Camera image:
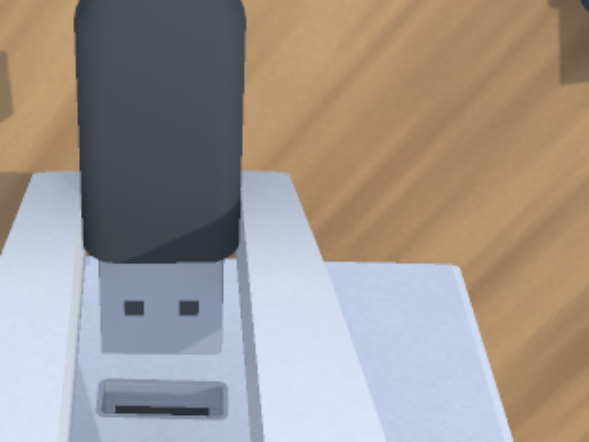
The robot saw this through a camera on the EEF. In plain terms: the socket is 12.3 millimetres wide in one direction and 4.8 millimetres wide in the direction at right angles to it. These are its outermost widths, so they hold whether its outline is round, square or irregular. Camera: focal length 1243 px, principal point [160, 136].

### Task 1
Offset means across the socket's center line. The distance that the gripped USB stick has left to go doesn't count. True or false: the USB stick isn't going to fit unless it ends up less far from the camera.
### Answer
True
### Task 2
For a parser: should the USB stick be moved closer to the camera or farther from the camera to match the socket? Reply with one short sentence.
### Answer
It should be moved closer to the camera.
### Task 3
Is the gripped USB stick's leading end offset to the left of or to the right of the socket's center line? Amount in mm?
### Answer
Left, 0.2 mm
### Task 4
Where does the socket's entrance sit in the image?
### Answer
[162, 399]
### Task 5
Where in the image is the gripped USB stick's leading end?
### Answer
[161, 341]
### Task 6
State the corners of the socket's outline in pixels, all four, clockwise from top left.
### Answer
[104, 382], [222, 385], [223, 416], [100, 413]
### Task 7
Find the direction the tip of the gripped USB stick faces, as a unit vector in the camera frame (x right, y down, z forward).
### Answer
[0.00, 0.88, 0.48]
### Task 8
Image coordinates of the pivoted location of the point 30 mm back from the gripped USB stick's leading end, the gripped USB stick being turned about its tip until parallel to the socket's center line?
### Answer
[163, 73]
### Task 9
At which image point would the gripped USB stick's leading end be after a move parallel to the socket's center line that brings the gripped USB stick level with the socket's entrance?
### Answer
[161, 388]
